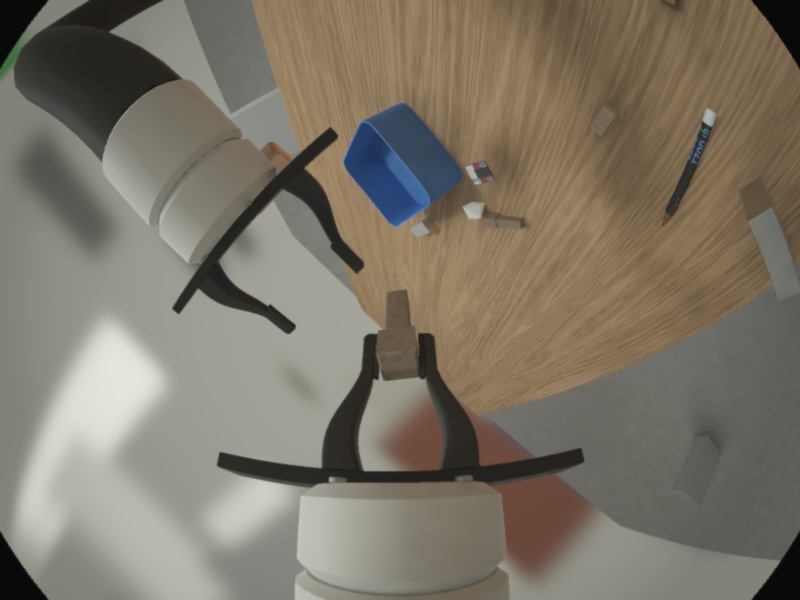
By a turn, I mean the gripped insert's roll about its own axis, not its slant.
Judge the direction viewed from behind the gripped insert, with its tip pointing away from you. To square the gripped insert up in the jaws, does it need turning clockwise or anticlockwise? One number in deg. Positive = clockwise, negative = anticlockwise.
+8
